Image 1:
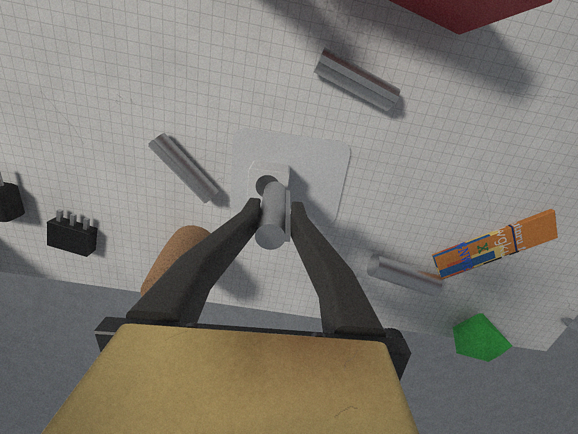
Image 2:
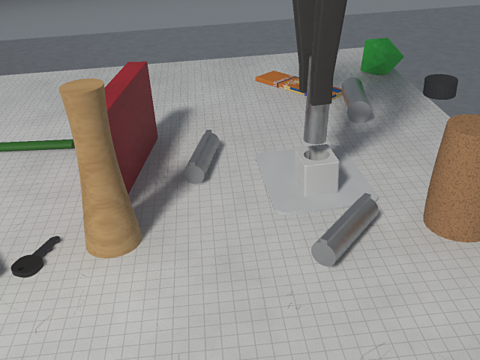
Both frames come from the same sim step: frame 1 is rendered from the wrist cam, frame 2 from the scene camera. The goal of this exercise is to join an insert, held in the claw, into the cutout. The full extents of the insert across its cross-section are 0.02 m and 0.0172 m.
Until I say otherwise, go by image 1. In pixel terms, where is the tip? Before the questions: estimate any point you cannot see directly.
[275, 191]

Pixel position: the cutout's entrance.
[267, 186]

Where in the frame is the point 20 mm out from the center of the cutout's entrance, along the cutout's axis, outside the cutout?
[265, 195]

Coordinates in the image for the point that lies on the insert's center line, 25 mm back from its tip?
[273, 206]

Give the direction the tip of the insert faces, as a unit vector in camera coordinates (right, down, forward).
[0.00, -0.48, 0.87]

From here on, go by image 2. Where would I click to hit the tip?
[314, 139]

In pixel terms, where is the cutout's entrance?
[316, 154]

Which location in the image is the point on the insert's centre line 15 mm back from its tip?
[316, 121]

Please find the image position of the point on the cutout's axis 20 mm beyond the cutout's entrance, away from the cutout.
[317, 130]

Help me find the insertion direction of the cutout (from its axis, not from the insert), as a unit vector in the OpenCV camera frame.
[0.05, 0.87, 0.49]

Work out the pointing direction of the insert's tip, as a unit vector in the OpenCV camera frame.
[-0.01, 0.88, 0.47]

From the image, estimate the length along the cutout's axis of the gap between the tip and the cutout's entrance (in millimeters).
9

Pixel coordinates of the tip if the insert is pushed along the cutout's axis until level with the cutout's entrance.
[314, 150]

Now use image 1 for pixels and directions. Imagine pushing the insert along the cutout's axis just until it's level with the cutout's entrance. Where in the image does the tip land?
[275, 188]

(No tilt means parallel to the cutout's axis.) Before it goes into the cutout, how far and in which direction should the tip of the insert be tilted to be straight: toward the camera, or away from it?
4° away from the camera

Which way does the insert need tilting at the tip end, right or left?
Right

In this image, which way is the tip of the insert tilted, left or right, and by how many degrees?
Left, 2 degrees
